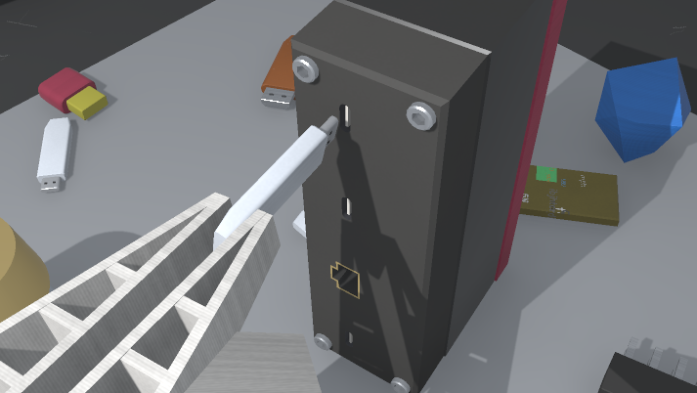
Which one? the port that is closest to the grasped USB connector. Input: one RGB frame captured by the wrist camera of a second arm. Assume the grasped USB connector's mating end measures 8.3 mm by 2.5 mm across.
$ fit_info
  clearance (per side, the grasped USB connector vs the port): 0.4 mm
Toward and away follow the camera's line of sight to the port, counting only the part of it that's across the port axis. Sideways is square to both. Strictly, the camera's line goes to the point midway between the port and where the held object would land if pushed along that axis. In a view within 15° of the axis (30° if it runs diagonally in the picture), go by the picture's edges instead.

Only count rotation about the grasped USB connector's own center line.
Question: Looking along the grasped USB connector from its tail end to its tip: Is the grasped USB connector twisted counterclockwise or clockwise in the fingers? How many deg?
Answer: 20.6° clockwise

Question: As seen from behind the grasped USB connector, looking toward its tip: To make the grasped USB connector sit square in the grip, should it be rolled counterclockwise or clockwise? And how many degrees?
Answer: 20.6° counterclockwise

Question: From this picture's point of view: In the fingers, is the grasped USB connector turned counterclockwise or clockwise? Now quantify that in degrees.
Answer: 20.6° clockwise

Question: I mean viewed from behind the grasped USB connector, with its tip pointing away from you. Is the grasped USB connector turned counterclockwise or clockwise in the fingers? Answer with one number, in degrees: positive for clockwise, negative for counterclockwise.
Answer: 20.6
